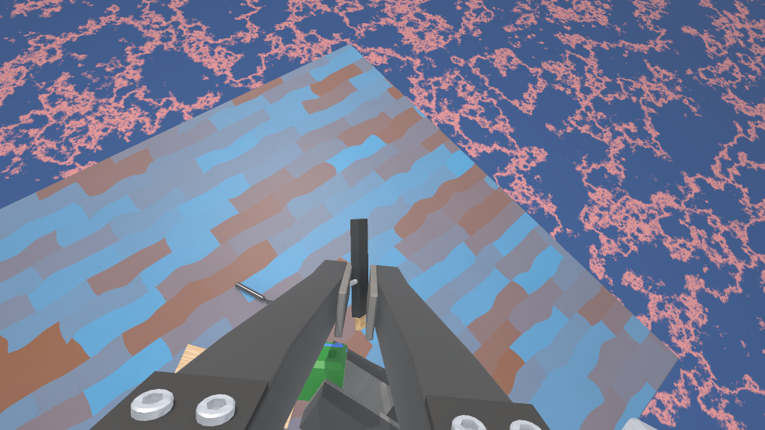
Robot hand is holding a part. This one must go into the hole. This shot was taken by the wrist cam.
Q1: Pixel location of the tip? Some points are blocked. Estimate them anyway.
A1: (360, 328)

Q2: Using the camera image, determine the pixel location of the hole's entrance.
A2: (332, 353)

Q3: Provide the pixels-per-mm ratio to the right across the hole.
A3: 2.4

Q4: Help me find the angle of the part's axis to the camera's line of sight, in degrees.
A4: 70°

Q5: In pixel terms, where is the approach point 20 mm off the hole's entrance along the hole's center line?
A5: (337, 307)

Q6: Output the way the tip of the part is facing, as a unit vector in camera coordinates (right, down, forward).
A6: [0.01, 1.00, 0.03]

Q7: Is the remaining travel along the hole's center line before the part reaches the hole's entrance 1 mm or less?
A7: No

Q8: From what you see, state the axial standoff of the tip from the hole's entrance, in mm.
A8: 12.2 mm

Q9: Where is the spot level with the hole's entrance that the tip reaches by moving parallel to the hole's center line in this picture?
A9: (357, 355)

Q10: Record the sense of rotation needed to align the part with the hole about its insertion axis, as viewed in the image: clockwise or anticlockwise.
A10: anticlockwise

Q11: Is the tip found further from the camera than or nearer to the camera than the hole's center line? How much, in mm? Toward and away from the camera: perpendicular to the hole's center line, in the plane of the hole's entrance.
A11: Further, 0.1 mm

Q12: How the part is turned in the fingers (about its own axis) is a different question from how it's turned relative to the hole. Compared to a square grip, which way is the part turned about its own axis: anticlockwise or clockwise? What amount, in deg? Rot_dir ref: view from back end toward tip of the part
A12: Hard to tell from this view: somewhere between 41° clockwise and 9° clockwise. I'd look again from closer, or from another side.

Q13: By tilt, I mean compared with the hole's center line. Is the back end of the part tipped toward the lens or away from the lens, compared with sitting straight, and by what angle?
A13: Away from the lens, 5°

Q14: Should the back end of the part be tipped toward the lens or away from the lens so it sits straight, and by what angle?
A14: Toward the lens, 5°

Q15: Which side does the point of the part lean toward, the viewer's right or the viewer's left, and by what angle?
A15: The viewer's right, 7°
